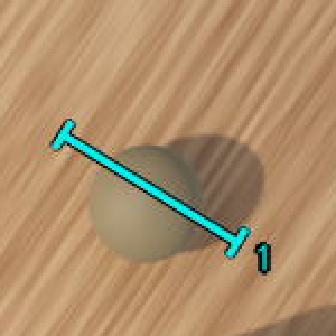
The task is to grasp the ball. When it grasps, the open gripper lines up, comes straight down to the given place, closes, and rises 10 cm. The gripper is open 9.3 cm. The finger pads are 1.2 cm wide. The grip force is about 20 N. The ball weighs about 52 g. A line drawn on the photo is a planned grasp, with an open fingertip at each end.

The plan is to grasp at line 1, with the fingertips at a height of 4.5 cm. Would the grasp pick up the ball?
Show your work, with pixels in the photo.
Open fingertips: (62, 135) and (237, 242)
Way in: clear.
The fingers overlap it by 1.0 cm from their tips.
They meet a corner or a slope.
That's too steep for friction to hold.
Answer: No.
